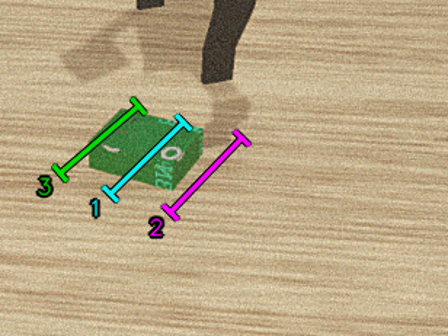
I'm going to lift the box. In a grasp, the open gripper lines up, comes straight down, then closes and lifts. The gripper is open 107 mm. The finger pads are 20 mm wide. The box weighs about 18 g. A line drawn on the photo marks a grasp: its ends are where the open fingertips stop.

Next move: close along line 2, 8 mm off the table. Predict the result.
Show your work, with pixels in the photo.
Open fingertips: (170, 212) and (241, 138)
Way in: clear.
Between the pads: nothing. They close 6 mm to the side of it.
Answer: The fingers miss it, and close on air.
